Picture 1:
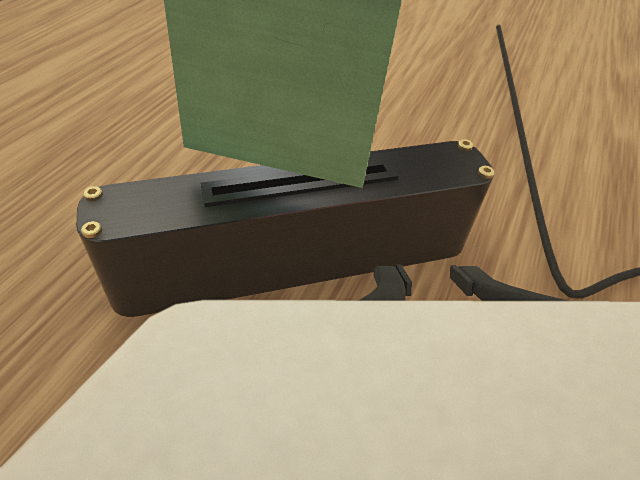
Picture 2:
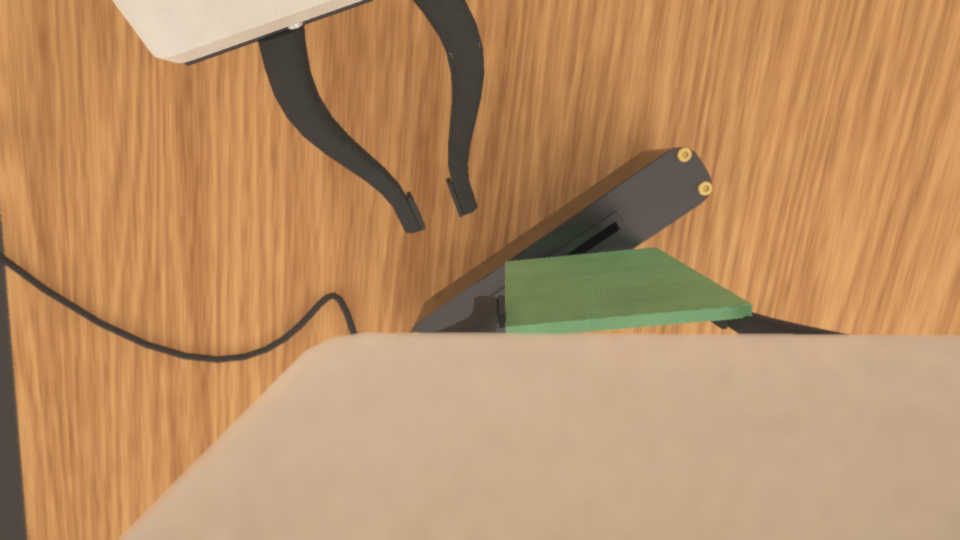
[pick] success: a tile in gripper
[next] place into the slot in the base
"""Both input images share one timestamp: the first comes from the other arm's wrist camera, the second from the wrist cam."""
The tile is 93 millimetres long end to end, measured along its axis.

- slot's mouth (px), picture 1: (302, 179)
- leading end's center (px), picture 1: (273, 164)
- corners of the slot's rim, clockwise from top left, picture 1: (211, 187), (383, 164), (387, 171), (212, 195)
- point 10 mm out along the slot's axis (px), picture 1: (303, 158)
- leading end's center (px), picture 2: (580, 258)
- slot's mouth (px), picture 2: (556, 266)
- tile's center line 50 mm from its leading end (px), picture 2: (599, 284)
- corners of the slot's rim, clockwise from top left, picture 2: (493, 303), (615, 221), (620, 229), (498, 311)
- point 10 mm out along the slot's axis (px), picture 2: (558, 271)
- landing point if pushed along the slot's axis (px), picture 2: (577, 255)
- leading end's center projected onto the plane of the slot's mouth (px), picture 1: (273, 181)
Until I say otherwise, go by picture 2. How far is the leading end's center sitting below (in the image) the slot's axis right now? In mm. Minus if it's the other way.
-5.5
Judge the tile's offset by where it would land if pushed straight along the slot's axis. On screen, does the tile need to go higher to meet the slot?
No
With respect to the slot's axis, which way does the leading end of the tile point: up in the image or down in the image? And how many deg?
up, 0.8°
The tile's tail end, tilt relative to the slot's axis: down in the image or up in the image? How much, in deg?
down, 0.8°
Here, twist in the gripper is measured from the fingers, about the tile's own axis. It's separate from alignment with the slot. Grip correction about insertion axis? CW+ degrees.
+6.1°
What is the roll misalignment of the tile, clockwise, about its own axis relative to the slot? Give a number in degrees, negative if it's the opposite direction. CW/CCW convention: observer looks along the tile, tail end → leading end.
+29.1
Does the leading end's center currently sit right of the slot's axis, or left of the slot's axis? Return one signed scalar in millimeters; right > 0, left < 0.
+9.8
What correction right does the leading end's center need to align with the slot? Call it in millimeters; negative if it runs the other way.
-9.8
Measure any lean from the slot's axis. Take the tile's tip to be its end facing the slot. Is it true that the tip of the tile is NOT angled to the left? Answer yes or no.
yes
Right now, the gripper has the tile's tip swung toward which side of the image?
Right
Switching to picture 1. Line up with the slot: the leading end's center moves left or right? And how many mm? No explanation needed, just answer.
right, 11.1 mm
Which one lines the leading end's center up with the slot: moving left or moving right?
right
